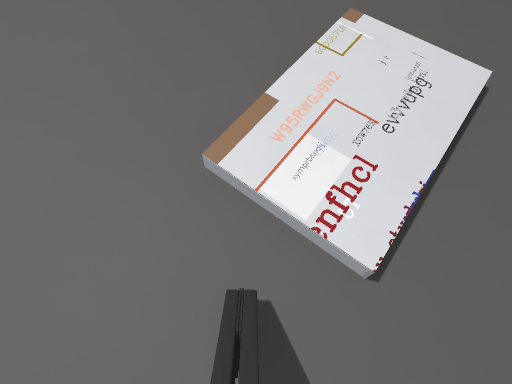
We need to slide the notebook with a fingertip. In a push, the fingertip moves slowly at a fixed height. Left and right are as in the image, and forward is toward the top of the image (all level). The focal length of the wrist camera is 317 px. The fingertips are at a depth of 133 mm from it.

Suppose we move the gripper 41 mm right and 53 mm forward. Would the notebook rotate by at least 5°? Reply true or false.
false
